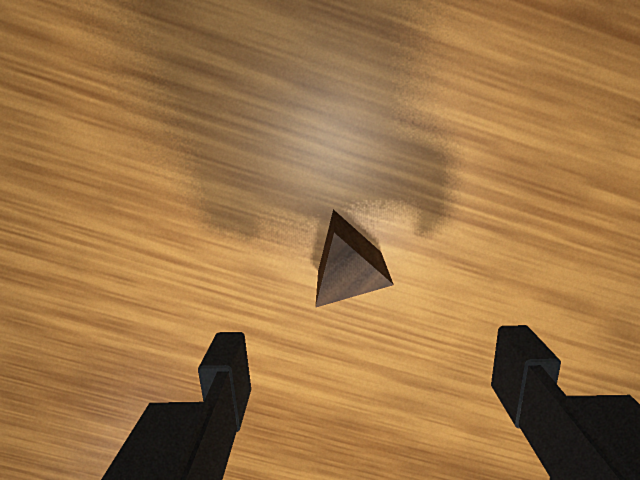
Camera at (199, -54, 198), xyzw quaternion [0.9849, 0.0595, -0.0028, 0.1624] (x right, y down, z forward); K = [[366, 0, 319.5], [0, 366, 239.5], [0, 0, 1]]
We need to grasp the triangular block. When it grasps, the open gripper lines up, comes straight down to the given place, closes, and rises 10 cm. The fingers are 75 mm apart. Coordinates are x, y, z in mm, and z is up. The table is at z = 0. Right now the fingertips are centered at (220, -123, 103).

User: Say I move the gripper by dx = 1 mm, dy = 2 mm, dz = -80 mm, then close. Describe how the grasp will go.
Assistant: It's held firmly, and lifts cleanly.

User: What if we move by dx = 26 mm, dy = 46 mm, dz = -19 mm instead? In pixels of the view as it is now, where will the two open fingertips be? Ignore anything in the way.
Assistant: (348, 212) and (587, 203)

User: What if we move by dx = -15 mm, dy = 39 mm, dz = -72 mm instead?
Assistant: (252, 188) and (416, 182)

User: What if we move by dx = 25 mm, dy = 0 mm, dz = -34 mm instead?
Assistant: (327, 315) and (519, 310)

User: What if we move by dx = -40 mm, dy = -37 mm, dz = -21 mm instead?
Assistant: (154, 395) and (344, 392)
